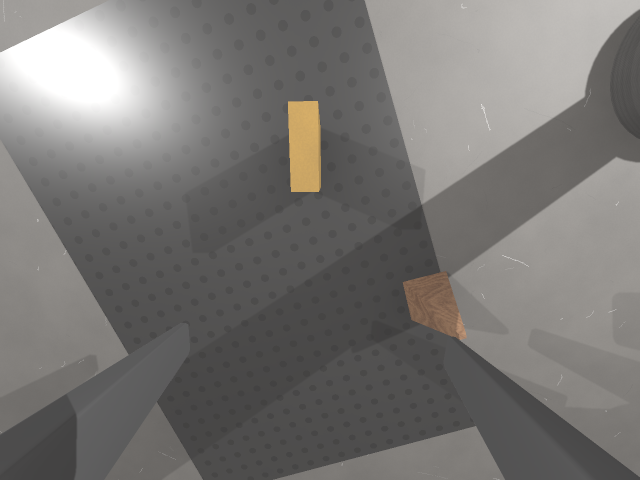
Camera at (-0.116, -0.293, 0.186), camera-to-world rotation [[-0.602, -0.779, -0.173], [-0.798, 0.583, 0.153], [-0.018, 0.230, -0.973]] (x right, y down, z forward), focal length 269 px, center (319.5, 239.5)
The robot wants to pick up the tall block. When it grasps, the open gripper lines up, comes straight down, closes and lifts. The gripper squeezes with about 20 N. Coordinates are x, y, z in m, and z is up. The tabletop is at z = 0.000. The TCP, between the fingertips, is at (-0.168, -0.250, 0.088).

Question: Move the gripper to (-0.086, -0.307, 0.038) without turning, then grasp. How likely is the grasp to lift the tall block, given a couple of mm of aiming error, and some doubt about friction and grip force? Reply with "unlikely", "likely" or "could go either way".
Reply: likely
